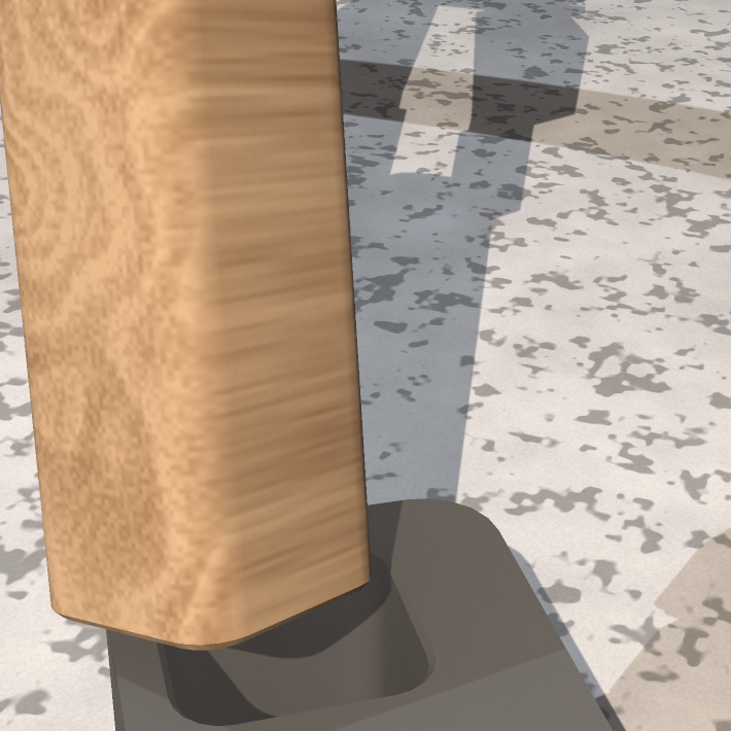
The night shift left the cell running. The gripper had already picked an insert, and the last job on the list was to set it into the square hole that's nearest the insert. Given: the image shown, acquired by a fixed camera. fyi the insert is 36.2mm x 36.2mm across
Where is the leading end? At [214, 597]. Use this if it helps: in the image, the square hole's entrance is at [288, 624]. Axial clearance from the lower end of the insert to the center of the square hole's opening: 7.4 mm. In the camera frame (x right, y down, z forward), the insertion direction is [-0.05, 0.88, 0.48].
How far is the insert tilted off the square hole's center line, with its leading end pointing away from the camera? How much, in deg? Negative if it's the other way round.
-19.4
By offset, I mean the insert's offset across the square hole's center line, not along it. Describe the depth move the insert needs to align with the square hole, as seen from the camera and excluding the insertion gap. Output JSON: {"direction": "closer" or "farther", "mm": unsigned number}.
{"direction": "farther", "mm": 2.1}
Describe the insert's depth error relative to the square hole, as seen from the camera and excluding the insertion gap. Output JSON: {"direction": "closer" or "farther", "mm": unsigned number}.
{"direction": "closer", "mm": 2.1}
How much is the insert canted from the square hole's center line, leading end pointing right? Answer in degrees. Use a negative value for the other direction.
2.3
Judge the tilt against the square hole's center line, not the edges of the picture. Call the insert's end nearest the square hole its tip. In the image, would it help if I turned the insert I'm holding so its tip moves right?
No
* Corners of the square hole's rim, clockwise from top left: [148, 571], [376, 536], [441, 681], [182, 729]
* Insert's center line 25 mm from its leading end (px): [201, 428]
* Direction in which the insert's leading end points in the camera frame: [0.05, 0.98, 0.17]
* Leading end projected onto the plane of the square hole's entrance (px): [216, 637]
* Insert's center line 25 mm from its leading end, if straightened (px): [207, 450]
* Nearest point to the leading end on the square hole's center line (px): [287, 584]
